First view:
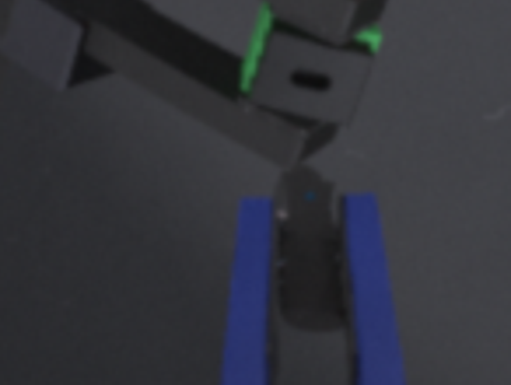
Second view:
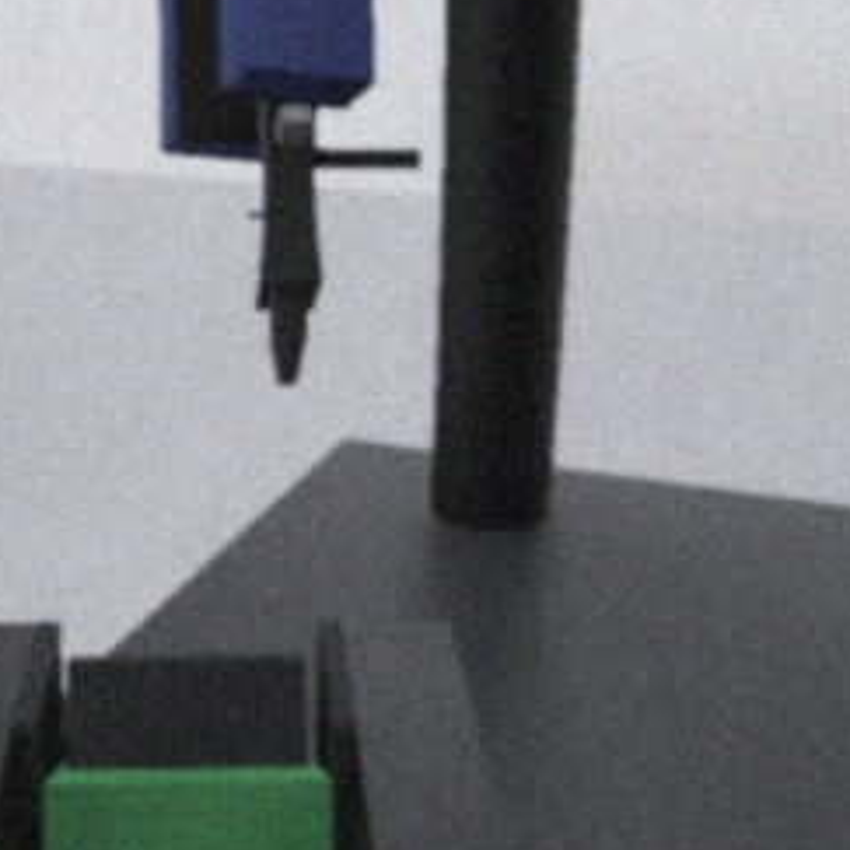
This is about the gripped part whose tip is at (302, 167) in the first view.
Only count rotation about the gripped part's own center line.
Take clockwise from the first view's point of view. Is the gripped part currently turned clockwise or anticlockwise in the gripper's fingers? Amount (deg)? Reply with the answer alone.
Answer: 18° clockwise
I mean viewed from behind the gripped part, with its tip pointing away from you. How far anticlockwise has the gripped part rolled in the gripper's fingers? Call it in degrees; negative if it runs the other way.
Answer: -18
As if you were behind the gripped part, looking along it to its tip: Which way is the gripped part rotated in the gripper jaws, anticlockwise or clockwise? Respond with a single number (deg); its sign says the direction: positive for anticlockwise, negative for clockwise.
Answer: -18
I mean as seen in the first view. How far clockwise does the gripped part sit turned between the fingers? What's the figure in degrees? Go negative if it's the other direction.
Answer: 18
